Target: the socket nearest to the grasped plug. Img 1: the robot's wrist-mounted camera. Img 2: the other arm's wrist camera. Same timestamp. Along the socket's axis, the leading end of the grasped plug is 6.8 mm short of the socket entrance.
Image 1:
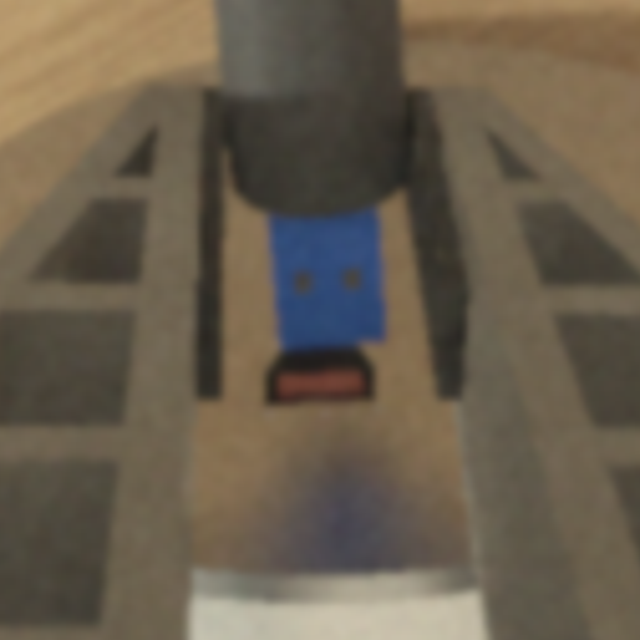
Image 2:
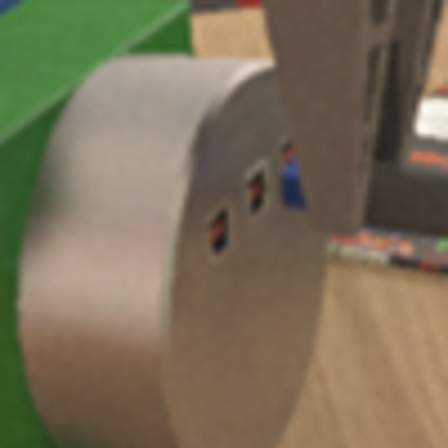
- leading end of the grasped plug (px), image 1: (331, 322)
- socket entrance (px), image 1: (320, 374)
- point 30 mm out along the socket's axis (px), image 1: (293, 28)
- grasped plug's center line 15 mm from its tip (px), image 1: (317, 143)
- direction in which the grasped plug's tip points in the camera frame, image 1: [0.08, 0.89, 0.46]
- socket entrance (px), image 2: (256, 192)
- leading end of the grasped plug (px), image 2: (286, 183)
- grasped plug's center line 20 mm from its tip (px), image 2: (387, 196)
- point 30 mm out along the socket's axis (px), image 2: (406, 205)
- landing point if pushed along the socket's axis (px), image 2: (253, 180)
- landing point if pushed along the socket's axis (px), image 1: (336, 396)
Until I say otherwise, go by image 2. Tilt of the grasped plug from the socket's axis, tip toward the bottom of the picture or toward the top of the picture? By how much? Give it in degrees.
3° up
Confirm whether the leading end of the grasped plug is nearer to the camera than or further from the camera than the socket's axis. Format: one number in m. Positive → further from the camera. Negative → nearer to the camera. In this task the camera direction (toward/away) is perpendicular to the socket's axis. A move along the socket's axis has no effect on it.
-0.0024
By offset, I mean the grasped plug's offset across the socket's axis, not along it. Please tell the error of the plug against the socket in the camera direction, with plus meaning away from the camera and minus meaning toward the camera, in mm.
-2.4 mm
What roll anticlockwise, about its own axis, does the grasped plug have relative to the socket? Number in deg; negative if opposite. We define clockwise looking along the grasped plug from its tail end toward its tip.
2
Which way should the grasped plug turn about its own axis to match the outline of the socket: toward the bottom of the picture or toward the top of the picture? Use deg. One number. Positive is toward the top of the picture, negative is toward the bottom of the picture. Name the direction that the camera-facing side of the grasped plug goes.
2
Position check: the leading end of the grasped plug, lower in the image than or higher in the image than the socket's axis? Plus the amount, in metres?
0.0022 m higher
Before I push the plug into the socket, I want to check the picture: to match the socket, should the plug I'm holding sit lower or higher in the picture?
lower
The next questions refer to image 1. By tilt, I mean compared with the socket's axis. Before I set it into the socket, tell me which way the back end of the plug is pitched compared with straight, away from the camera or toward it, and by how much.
Away from the camera by 3°
